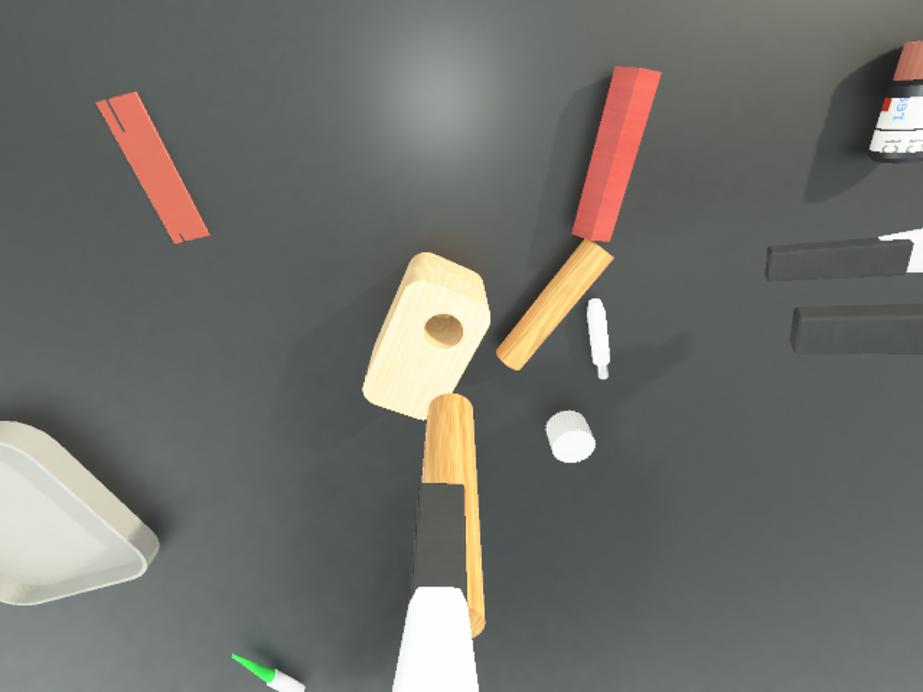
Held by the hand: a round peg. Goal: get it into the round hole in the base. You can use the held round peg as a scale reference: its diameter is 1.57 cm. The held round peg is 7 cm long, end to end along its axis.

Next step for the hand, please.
Shift the round peg 2 mm left and 9 mm toward the camera. Then guide it straight in.
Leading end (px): (450, 411)
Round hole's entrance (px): (443, 332)
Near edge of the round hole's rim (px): (443, 314)
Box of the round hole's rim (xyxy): [423, 314, 463, 350]
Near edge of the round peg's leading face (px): (450, 393)
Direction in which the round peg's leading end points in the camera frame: [-0.01, -0.51, 0.86]
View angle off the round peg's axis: 39.3 degrees
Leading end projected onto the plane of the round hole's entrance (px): (448, 352)
